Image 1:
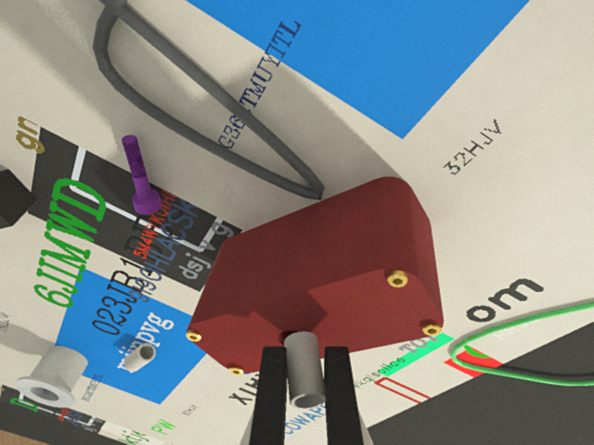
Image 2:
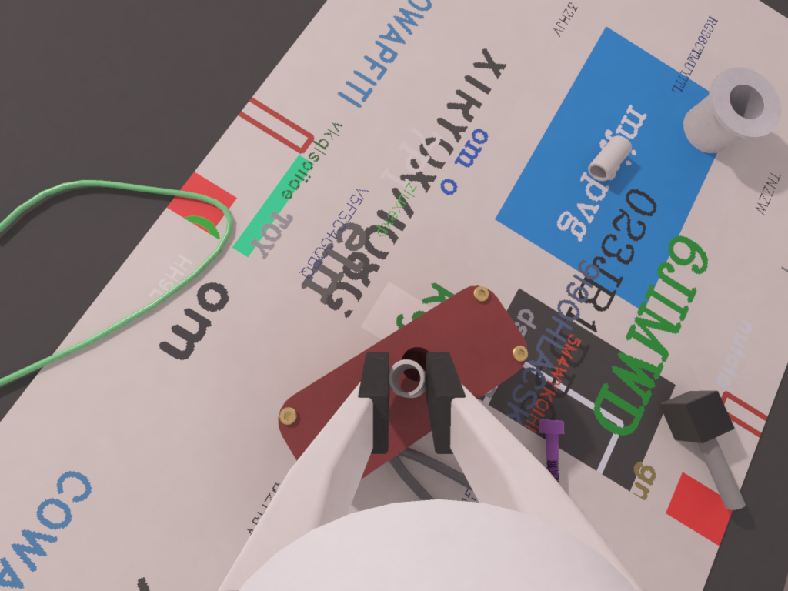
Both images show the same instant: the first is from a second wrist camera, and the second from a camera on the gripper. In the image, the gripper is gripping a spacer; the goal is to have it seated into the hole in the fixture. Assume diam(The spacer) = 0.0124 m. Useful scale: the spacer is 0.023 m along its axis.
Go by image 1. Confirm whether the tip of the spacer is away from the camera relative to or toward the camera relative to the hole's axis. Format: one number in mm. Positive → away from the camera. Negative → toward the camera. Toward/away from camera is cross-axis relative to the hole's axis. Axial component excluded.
-6.9
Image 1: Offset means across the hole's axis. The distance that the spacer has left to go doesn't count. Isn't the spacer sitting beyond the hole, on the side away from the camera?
No
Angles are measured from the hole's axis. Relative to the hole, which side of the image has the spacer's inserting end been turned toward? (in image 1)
Left
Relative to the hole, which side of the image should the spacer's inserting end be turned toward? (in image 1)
Right
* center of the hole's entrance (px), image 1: (294, 340)
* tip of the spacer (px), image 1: (301, 341)
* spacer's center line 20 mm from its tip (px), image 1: (307, 394)
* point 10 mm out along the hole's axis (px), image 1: (290, 363)
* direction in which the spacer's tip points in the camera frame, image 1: [-0.11, -0.66, 0.74]
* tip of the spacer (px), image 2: (411, 381)
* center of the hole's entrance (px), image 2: (417, 364)
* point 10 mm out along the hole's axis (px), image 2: (422, 362)
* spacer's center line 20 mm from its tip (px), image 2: (406, 378)
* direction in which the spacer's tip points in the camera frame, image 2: [0.11, 0.20, 0.97]
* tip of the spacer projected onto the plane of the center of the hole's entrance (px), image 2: (409, 381)
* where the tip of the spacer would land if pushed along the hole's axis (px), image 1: (302, 331)
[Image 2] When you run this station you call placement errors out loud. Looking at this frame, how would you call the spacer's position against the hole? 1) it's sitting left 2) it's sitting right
1
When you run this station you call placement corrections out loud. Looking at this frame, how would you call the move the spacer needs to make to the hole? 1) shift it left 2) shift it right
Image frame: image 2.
2
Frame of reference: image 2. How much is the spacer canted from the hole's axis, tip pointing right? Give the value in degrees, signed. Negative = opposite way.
+14
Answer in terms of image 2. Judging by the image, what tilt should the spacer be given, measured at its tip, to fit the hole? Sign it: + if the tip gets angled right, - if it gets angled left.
-14°
